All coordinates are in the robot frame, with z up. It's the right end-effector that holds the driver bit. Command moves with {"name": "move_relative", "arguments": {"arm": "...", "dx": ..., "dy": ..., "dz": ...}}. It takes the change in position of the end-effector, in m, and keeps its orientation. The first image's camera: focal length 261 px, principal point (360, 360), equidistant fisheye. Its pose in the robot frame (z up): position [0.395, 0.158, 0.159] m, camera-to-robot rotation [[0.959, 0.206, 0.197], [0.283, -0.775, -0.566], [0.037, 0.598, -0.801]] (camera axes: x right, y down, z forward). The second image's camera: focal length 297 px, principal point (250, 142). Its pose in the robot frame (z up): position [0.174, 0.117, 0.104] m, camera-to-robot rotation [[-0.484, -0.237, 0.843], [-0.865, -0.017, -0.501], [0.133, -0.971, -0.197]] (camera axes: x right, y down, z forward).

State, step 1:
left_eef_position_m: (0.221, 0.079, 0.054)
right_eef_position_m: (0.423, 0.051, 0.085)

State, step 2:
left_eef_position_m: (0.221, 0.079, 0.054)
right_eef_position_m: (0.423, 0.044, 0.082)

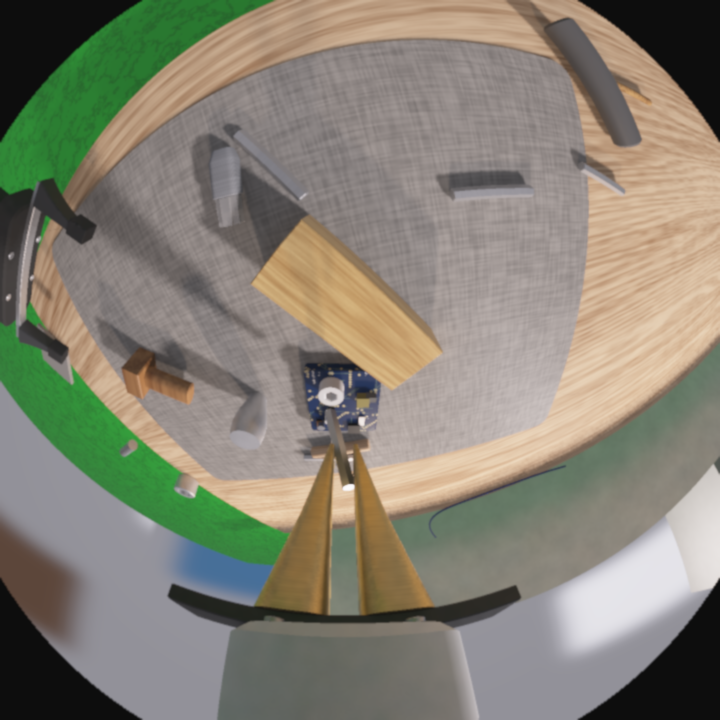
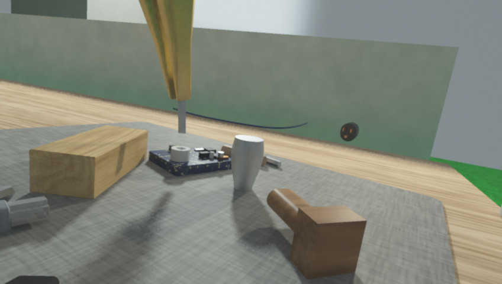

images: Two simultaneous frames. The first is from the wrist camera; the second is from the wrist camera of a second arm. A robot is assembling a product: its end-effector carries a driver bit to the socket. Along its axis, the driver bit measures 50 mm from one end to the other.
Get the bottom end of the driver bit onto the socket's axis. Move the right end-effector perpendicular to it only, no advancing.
{"name": "move_relative", "arguments": {"arm": "right", "dx": 0.000, "dy": 0.000, "dz": 0.000}}
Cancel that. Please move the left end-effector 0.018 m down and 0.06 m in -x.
{"name": "move_relative", "arguments": {"arm": "left", "dx": -0.060, "dy": 0.000, "dz": -0.018}}
